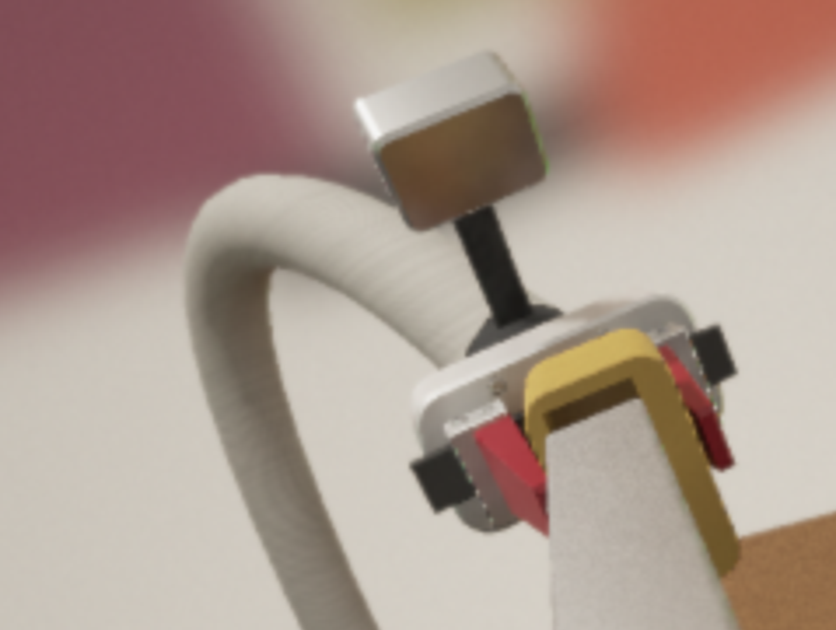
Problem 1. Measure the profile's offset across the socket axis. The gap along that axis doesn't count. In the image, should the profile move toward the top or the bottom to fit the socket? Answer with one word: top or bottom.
bottom
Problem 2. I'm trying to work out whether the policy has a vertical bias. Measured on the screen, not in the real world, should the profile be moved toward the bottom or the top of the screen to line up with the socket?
Bottom
